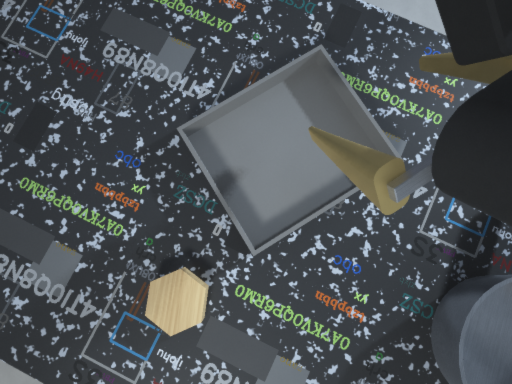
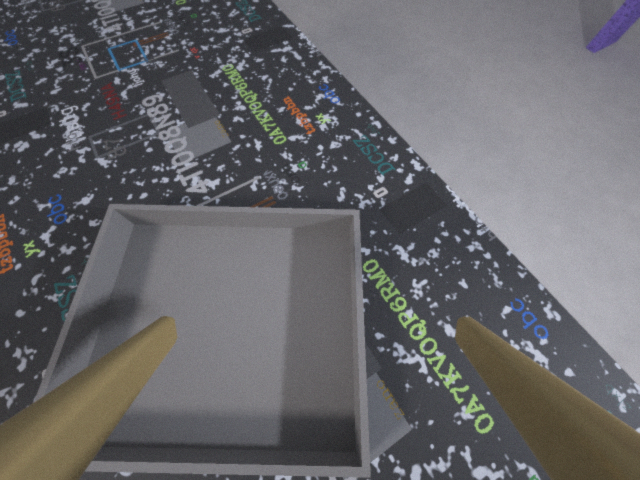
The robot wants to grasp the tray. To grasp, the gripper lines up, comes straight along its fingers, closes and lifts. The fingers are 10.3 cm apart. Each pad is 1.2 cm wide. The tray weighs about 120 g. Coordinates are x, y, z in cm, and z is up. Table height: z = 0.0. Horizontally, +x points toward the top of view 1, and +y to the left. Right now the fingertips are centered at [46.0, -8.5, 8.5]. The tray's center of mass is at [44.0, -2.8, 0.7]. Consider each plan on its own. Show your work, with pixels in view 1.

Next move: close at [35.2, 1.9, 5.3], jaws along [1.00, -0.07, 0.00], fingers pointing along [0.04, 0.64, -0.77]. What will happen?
Open fingertips: [234, 298] and [243, 176]
Their height above the table: 5.3 cm
Way in: clear.
Between the pads: nothing. They close 3.0 cm short of it.
Answer: The fingers miss it, and close on air.

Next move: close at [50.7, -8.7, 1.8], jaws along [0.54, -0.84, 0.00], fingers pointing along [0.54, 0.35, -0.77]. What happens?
Open fingertips: [303, 110] and [384, 59]
Their height above the table: 1.8 cm
Way in: clear.
The fingers overlap it by 1.5 cm from their tips.
Width at the pads: 0.3 cm
Once gripped, the pads press on it head-on.
Weight: about 120 g
Center of mass: [287, 150]
The pads can hold that.
Answer: It's held firmly, and lifts cleanly.

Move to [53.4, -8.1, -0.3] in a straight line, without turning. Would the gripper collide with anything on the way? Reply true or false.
Path of the gripper's tip: [367, 97] to [332, 71]
Height above the table: 8.5 cm to -0.3 cm
After 10.3 cm, a finger hits the tray at [295, 102].
Answer: true

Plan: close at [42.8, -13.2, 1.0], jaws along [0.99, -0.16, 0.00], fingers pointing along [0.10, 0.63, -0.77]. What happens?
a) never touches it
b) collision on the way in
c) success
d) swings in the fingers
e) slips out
Open fingertips: [383, 209] and [393, 113]
Their height above the table: 1.0 cm
Way in: clear.
The fingers overlap it by 1.6 cm from their tips.
They meet a corner or a slope.
That's too steep for friction to hold.
Answer: e

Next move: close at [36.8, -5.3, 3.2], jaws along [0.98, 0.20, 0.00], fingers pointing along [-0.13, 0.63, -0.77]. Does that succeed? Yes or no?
Open fingertips: [305, 163] and [330, 272]
Their height above the table: 3.2 cm
Way in: clear.
Between the pads: nothing. They close 0.4 cm to the side of it.
Answer: No

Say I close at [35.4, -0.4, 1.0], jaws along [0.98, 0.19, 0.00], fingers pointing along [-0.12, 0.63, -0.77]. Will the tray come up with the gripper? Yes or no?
Open fingertips: [255, 183] and [275, 285]
Their height above the table: 1.0 cm
Way in: clear.
The fingers overlap it by 2.5 cm from their tips.
Width at the pads: 1.1 cm
Once gripped, the pads press on it head-on.
Weight: about 120 g
Center of mass: [287, 150]
The pads can hold that.
Answer: Yes
